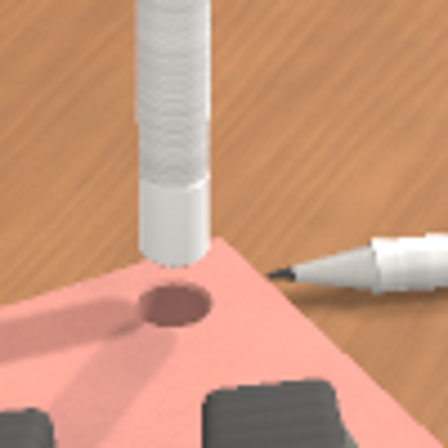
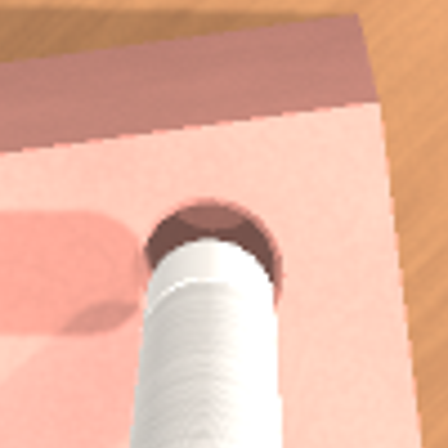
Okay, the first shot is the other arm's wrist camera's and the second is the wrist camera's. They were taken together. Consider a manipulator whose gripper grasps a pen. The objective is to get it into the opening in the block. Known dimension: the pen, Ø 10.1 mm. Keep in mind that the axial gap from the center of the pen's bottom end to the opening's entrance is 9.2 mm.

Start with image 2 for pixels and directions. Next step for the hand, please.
It's lined up and straight, so guide it straight in.

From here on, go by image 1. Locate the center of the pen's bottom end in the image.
(173, 252)

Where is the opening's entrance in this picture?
(172, 303)

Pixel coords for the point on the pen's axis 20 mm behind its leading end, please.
(173, 134)

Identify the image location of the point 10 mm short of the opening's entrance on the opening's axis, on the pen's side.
(171, 247)

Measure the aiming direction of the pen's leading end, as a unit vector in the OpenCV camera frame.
[-0.03, 0.76, 0.65]

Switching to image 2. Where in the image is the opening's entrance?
(207, 273)

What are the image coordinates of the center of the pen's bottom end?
(209, 301)

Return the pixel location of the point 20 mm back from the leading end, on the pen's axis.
(207, 366)

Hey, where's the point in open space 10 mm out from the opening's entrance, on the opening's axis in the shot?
(206, 303)

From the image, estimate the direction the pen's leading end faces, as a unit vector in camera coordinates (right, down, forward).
[-0.04, -0.43, 0.90]

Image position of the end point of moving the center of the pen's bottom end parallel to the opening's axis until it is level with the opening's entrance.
(211, 274)

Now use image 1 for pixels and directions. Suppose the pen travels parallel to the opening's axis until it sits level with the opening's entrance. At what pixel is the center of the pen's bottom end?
(173, 303)
